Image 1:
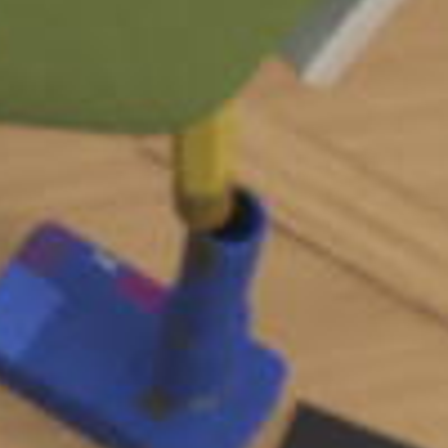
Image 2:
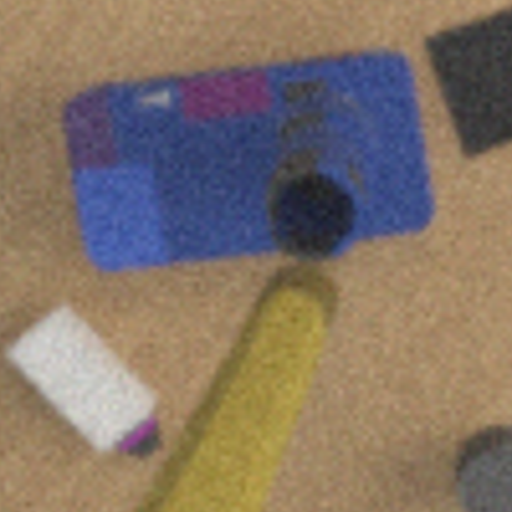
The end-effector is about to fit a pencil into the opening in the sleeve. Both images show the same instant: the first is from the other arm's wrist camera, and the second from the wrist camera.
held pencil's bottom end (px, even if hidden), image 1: (201, 207)
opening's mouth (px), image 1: (229, 216)
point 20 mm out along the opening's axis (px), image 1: (244, 155)
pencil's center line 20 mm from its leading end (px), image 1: (200, 141)
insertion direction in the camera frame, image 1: [-0.03, 0.47, 0.88]
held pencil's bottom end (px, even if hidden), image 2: (302, 295)
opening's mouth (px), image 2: (312, 213)
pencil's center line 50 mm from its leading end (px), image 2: (225, 459)
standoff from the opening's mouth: 12.2 mm
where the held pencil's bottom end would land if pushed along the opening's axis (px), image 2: (306, 272)
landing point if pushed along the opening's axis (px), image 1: (194, 243)

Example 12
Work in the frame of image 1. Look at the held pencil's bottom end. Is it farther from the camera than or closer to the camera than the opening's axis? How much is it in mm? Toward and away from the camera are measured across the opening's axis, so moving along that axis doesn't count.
closer, 6.4 mm

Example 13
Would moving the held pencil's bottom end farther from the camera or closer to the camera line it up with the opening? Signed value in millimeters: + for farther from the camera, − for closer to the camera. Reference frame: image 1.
+6.4

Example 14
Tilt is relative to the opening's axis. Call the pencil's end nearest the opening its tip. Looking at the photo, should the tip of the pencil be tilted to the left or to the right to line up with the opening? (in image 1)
To the left.

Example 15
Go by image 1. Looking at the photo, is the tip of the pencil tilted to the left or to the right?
To the right.

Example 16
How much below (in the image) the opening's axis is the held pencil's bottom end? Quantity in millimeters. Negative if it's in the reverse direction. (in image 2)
+7.8

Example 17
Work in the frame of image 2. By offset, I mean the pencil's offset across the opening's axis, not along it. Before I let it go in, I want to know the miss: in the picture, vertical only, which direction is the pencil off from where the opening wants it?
Down
